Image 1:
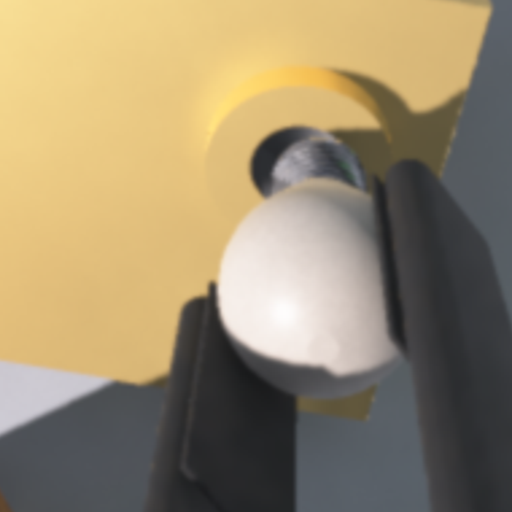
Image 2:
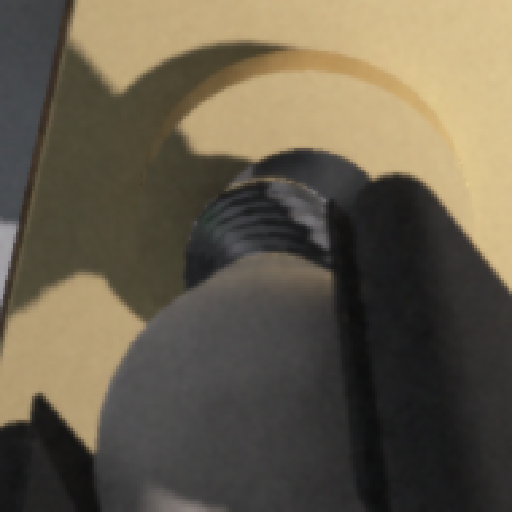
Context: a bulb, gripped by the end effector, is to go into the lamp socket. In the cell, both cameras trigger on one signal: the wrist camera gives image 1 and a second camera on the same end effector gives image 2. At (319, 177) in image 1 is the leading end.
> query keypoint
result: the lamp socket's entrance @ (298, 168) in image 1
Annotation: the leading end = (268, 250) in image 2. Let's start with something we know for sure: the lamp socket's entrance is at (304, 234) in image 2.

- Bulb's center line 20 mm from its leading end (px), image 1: (321, 246)
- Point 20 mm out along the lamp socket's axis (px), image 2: (311, 332)
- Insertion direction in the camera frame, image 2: [0.04, -0.15, 0.99]
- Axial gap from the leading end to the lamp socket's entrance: 2.9 mm
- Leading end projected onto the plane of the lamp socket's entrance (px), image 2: (267, 237)
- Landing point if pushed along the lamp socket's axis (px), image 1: (319, 166)
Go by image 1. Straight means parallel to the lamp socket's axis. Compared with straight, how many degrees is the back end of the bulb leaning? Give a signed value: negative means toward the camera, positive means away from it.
-6°
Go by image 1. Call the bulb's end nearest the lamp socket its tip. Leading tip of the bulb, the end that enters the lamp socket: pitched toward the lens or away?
Away
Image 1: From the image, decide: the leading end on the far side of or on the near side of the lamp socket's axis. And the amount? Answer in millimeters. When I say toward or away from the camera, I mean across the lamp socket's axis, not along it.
0.2 mm to the near side
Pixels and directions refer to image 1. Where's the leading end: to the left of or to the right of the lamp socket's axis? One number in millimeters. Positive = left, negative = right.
-3.1
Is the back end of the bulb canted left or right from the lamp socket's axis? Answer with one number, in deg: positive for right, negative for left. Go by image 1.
-1
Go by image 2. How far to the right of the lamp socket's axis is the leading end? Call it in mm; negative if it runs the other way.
-3.1
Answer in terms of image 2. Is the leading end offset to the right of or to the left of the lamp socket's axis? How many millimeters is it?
3.1 mm left
